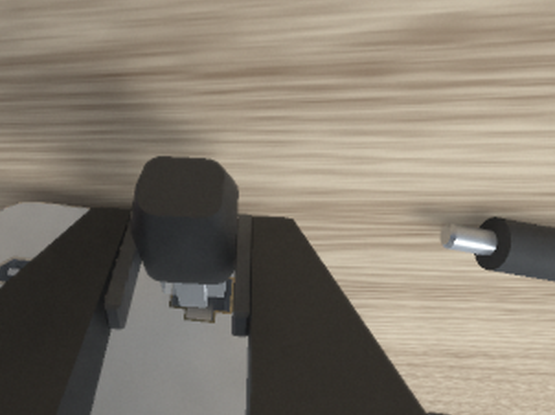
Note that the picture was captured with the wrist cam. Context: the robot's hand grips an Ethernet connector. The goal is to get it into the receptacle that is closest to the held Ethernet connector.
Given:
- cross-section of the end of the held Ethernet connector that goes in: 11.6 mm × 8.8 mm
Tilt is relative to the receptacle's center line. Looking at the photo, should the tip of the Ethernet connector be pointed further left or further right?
It should be pointed further left.

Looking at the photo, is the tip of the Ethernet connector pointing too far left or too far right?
It's pointing too far right.

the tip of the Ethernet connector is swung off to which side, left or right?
right

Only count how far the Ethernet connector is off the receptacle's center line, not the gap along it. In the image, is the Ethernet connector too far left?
Yes
